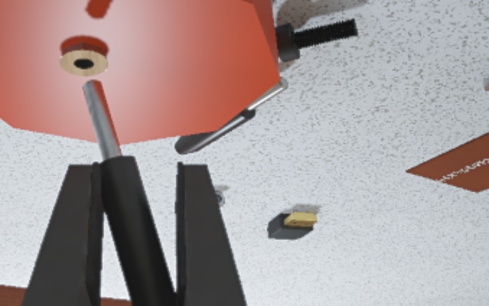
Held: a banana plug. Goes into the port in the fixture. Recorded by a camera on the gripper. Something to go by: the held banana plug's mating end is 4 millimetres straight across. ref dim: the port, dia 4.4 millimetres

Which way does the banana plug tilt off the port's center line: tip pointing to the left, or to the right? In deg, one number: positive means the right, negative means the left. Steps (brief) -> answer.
Tip at x=91, y=82
30 mm back along its center line: x=131, y=223
If it were straight, that would be at x=84, y=226
The difference has a component of 47.8 px to the right
At about 5.45 px/mm, that's 47.8 / 5.45 = 8.8 mm
Its back end leans asin(8.8 / 30) = 17° that way, so its tip points to the left
=> -17
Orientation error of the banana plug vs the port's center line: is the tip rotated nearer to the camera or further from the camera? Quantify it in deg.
2° nearer
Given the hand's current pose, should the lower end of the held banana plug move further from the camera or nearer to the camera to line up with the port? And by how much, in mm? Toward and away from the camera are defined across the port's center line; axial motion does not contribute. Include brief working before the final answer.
Tip at x=91, y=82, port at x=83, y=63
Gap along the axis ≈ 6.6 mm
Pushed straight in, it lands at x=92, y=55
Its miss has a component of 8.4 px nearer to the camera
Scale that way ≈ 2.58 px/mm
Offset = 8.4 / 2.58 = 3.3 mm
=> 3.3 mm further
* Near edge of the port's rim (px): x=84, y=58
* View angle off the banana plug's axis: 63°
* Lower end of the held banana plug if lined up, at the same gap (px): x=82, y=90
